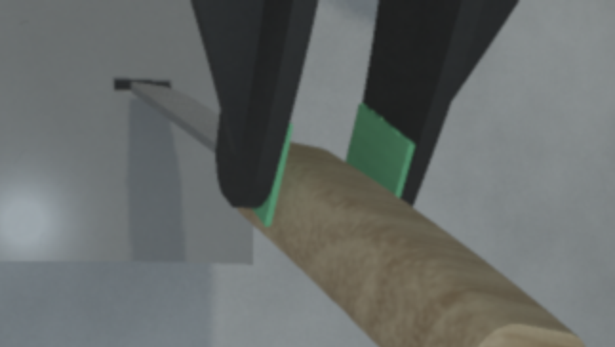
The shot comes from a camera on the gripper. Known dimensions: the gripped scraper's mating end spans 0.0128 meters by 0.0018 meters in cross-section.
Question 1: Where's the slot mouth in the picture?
[143, 85]
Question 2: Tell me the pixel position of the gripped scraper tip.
[147, 85]
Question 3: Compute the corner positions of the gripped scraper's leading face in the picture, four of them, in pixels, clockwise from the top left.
[130, 81], [164, 86], [164, 90], [130, 85]
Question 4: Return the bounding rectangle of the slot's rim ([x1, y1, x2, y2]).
[114, 78, 171, 92]
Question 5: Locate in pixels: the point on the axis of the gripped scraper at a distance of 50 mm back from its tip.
[236, 146]
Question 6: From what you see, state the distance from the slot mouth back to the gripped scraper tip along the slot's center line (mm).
1.2 mm
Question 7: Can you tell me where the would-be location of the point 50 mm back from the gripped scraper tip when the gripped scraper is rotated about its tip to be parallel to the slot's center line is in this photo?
[213, 52]
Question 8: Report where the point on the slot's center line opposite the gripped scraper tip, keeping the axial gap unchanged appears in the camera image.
[144, 84]
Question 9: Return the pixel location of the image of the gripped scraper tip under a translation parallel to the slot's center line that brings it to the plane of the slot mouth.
[146, 86]
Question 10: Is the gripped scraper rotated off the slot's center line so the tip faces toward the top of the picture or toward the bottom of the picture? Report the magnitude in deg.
up, 19 deg
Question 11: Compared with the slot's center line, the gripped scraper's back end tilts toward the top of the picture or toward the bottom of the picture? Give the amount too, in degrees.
down, 19 deg
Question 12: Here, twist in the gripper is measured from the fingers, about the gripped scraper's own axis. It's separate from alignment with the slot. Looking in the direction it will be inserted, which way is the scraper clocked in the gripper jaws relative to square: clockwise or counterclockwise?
Clockwise
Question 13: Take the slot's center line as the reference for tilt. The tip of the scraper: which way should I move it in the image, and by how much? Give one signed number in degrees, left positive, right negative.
-7°
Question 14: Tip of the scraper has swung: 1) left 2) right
1
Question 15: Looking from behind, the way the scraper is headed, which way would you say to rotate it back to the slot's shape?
Counterclockwise.
